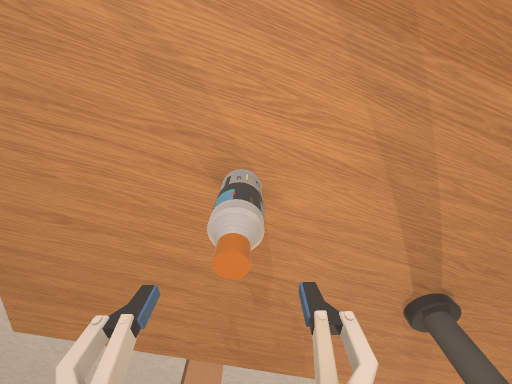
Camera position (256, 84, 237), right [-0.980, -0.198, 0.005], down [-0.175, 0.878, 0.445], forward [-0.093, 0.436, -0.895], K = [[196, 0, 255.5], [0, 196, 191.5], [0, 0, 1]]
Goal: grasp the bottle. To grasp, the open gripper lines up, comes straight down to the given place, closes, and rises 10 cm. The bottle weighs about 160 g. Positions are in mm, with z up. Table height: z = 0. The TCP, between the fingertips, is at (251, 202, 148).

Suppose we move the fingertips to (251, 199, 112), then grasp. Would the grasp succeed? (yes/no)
yes

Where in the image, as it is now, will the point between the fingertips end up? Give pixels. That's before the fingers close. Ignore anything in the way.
(233, 247)

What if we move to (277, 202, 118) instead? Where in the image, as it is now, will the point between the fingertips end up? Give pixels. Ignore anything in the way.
(200, 251)

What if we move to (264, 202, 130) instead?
(214, 265)

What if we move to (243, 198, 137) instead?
(242, 272)

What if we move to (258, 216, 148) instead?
(215, 299)

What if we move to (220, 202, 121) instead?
(269, 264)

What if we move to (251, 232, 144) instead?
(224, 309)

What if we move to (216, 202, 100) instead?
(272, 246)
